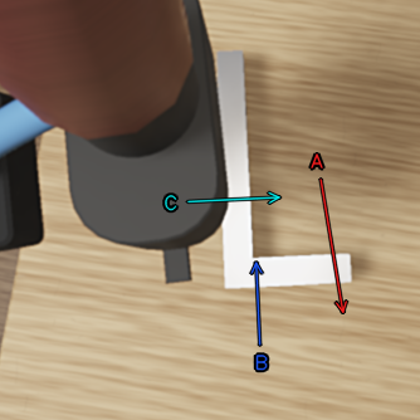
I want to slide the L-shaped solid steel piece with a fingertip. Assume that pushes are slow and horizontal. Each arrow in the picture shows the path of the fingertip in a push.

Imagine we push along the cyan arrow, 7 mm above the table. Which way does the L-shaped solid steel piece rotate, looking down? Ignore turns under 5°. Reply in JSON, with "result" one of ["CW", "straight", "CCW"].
{"result": "straight"}
